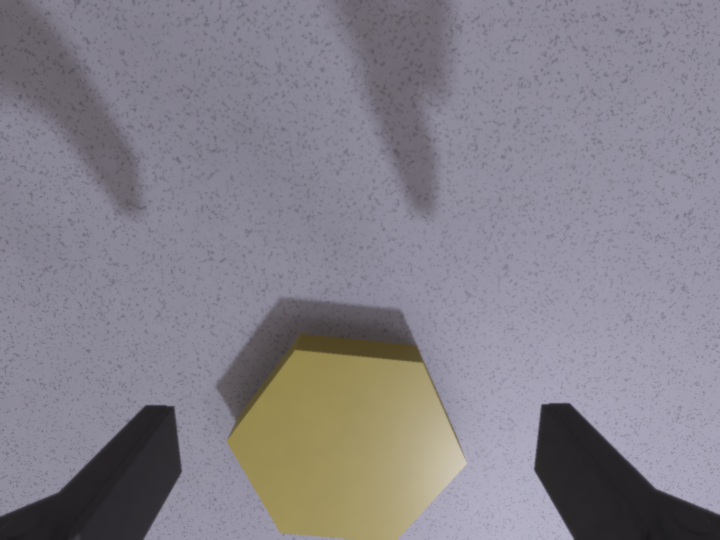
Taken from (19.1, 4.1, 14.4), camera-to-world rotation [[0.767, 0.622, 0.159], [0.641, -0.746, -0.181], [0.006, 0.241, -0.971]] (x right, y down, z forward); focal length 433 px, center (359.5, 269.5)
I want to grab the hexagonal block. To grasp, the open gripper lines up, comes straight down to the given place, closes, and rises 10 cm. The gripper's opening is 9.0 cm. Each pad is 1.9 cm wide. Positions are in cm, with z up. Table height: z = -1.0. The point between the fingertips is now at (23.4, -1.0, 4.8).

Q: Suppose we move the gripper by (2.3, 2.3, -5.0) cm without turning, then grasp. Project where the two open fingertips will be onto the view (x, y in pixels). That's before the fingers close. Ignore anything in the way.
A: (322, 345) and (571, 344)

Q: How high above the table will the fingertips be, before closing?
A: 0.8 cm

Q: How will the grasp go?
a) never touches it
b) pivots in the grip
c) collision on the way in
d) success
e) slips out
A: c
